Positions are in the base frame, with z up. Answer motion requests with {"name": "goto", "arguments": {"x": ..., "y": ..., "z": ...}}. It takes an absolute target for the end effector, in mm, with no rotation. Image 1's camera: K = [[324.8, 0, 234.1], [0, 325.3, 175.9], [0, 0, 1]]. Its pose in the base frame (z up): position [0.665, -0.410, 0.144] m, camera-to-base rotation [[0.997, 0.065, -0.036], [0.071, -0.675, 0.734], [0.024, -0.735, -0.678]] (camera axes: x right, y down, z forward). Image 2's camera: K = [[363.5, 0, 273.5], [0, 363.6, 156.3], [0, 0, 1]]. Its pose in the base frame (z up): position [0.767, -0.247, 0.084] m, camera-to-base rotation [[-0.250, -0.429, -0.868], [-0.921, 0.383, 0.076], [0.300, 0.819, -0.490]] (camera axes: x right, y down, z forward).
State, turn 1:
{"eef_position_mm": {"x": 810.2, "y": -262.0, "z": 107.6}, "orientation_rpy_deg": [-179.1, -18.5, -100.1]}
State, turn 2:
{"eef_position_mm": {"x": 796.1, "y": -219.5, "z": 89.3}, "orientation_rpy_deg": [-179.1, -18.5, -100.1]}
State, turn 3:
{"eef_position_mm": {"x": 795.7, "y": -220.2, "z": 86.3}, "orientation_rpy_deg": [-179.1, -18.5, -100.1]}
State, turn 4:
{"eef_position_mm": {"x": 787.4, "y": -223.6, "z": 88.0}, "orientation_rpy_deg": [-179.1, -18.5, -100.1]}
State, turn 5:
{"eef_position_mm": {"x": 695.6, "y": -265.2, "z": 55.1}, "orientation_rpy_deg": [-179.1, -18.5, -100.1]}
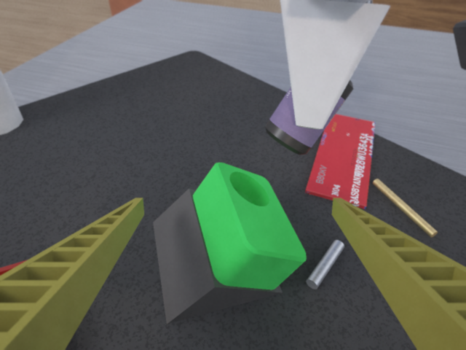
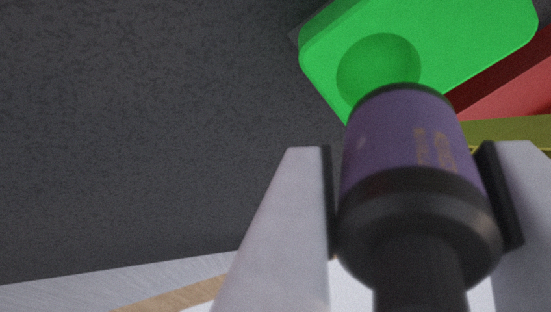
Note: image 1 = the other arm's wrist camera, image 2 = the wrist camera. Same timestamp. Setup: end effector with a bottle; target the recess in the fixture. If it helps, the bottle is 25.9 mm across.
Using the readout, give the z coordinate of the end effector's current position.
55.1

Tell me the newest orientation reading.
[-179.1, -18.5, -100.1]

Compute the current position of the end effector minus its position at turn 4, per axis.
{"x": -91.8, "y": -41.6, "z": -32.9}

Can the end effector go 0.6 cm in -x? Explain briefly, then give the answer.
Now at {"x": 695.6, "y": -265.2, "z": 55.1}
Move by {"x": -6.0, "y": 0.0, "z": 0.0}
x: 695.6 - 6.0 = 689.6
y: -265.2 + 0.0 = -265.2
z: 55.1 + 0.0 = 55.1
Final answer: {"name": "goto", "arguments": {"x": 689.6, "y": -265.2, "z": 55.1}}
